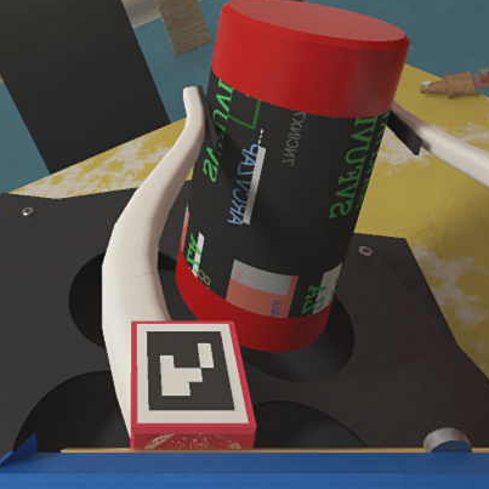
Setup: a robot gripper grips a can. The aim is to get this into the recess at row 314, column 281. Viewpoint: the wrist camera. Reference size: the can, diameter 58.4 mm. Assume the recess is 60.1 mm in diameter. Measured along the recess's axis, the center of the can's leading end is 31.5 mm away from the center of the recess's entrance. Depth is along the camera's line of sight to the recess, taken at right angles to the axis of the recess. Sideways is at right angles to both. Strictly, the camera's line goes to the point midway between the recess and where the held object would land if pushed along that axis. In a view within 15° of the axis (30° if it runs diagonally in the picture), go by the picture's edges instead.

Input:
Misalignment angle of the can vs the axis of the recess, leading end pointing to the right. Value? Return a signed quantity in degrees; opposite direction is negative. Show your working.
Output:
Leading end at [248, 289]
50 mm back along its center line: [274, 179]
If it were straight, that would be at [260, 183]
The difference has a component of 12.3 px to the right
At about 2.92 px/mm, that's 12.3 / 2.92 = 4.2 mm
Its tail end leans asin(4.2 / 50) = 5° that way, so its leading end points to the left
Answer: -5

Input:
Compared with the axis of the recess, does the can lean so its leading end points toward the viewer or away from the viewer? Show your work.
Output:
If it were straight, the can would be seen about 44° from end-on
It's seen about 50° from end-on
Its tail end leans 50 - 44 = 6° away from the viewer, so its leading end points toward the viewer
Answer: toward

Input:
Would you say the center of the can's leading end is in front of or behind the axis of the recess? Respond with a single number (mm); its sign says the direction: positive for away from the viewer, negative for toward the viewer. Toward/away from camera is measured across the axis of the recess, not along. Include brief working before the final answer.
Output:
Leading end at [248, 289], recess at [281, 314]
Gap along the axis ≈ 31.5 mm
Pushed straight in, it lands at [241, 345]
Its miss has a component of 41.6 px toward the viewer
Scale that way ≈ 1.98 px/mm
Offset = 41.6 / 1.98 = 21.0 mm
Answer: -21.0

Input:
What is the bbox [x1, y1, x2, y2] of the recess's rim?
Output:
[214, 262, 354, 382]

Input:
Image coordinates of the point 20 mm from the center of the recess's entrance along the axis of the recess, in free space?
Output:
[287, 281]

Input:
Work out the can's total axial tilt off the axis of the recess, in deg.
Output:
8
